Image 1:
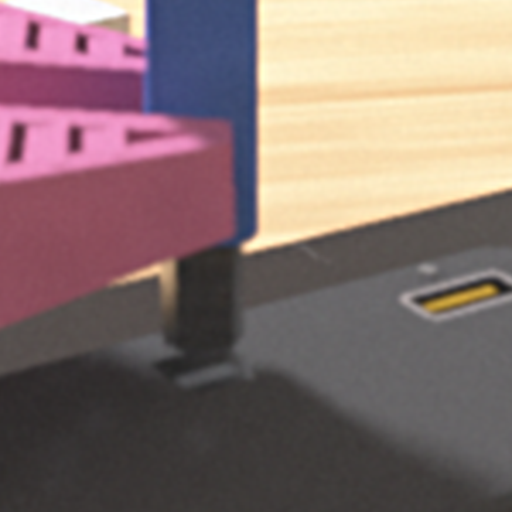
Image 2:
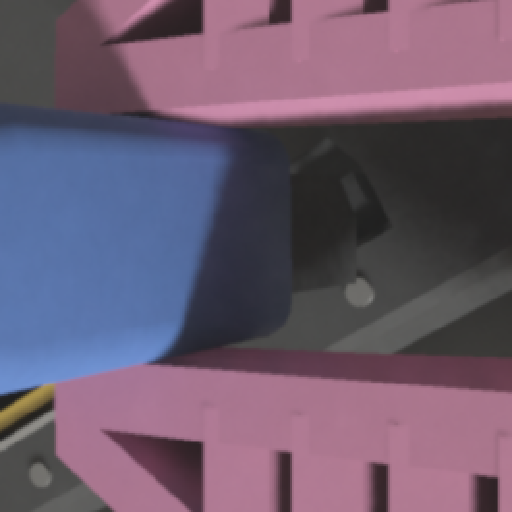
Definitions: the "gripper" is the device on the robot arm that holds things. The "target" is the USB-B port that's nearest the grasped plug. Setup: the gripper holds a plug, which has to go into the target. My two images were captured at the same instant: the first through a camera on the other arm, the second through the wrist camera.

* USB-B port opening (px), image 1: (206, 368)
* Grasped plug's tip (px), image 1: (203, 335)
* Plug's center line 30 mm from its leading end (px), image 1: (200, 46)
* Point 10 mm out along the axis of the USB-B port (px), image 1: (208, 276)
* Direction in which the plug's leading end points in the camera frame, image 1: [-0.02, 0.95, 0.31]
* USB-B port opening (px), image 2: (318, 207)
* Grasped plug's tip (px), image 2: (304, 229)
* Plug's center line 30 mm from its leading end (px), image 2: (29, 243)
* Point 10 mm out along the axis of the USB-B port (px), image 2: (248, 206)
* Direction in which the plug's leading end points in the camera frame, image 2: [0.50, -0.03, 0.86]
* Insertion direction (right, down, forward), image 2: [0.53, -0.02, 0.85]
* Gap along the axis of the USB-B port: 2.9 mm
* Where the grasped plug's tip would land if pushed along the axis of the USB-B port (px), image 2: (322, 228)
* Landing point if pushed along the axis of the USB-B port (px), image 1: (202, 361)

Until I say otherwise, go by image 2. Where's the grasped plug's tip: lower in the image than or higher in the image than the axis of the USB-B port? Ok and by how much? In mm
Lower, 1.5 mm

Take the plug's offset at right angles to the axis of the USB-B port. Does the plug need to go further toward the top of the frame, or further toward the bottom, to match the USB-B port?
Further toward the top

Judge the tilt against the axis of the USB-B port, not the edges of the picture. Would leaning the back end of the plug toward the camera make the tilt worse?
Yes

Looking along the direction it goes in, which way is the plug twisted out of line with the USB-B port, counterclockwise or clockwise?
It's twisted 29° clockwise out of line.

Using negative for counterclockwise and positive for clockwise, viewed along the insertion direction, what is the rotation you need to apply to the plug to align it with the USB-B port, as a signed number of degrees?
-29°

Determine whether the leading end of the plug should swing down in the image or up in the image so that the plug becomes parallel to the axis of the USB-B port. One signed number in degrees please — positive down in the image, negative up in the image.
1
